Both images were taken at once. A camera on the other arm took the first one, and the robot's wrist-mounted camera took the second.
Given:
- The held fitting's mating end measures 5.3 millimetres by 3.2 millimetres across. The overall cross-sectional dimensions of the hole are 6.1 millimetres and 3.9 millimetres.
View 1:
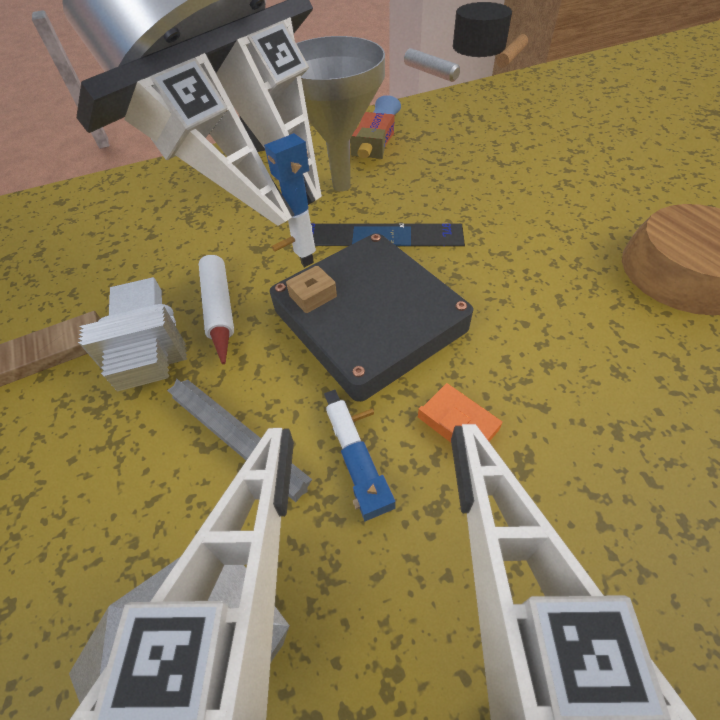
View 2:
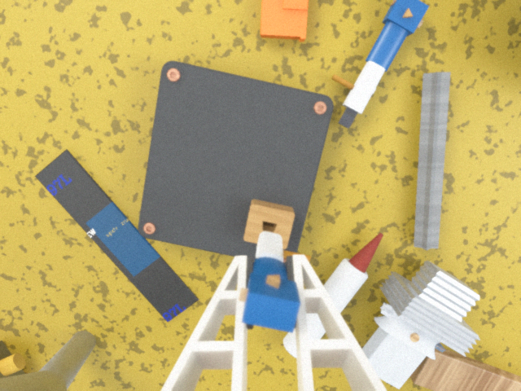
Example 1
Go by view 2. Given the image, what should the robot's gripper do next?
It's lined up and straight, so push it straight in.
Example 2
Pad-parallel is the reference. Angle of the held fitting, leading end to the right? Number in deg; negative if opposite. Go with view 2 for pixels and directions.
0.0
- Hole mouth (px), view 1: x=310, y=282
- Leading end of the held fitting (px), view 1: x=307, y=263
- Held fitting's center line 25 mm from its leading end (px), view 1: x=298, y=216
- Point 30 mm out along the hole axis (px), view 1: x=300, y=229
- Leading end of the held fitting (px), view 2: x=269, y=236
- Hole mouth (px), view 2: x=269, y=226
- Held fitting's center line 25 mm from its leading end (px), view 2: x=269, y=261
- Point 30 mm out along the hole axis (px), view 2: x=269, y=254
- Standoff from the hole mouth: 11.6 mm
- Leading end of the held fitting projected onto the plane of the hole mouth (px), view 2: x=269, y=226
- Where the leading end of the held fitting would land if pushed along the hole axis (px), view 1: x=310, y=282
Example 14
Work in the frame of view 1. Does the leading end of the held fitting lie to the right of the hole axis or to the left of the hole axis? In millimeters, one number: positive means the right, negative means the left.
0.0
